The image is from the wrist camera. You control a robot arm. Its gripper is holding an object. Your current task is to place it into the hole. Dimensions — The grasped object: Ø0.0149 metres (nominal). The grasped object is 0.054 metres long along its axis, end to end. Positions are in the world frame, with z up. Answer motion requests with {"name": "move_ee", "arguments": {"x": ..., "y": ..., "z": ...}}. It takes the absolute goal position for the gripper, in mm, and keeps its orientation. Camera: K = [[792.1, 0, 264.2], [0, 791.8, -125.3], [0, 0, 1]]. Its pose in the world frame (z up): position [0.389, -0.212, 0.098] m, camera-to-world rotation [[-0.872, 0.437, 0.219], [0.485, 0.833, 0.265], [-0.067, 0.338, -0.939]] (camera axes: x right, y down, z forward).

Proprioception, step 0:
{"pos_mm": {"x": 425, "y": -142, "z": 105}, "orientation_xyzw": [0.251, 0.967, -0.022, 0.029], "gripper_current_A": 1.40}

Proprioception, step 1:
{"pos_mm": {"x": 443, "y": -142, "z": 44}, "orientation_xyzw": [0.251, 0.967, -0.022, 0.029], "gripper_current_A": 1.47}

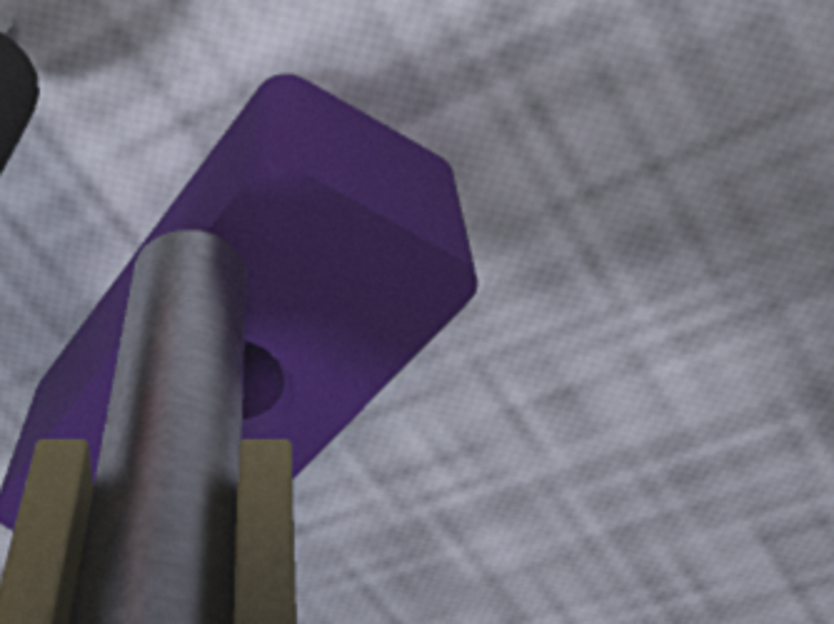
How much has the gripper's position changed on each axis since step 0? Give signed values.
{"x": 18, "y": 0, "z": -61}
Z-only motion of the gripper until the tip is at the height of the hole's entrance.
{"name": "move_ee", "arguments": {"x": 443, "y": -142, "z": 41}}
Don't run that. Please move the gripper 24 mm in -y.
{"name": "move_ee", "arguments": {"x": 443, "y": -166, "z": 44}}
